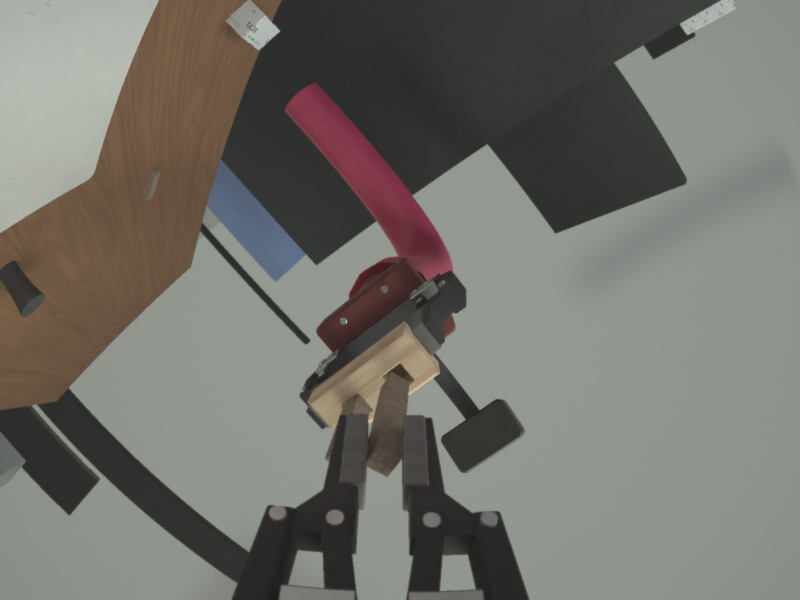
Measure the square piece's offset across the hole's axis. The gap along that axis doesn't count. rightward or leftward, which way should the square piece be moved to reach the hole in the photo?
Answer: rightward
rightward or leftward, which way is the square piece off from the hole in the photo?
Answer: leftward
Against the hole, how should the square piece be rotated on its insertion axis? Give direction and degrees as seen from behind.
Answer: Clockwise 20°
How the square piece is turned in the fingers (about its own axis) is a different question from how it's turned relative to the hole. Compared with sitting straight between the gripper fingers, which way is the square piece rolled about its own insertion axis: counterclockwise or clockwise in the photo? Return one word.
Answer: clockwise
